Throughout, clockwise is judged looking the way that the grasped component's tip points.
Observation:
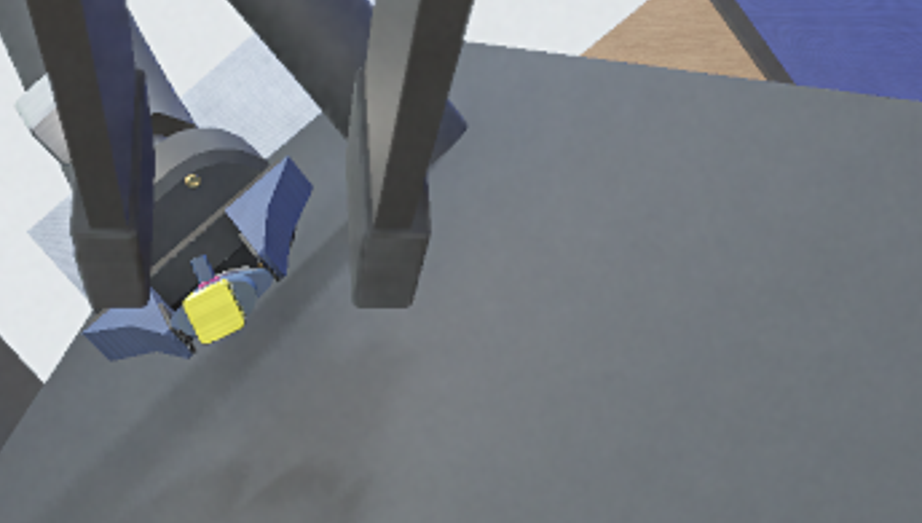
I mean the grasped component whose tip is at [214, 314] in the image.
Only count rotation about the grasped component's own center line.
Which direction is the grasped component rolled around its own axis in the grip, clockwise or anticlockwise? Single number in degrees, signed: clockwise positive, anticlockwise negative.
-15
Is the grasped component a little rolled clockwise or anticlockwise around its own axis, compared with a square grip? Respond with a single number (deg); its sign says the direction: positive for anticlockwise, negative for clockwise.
15
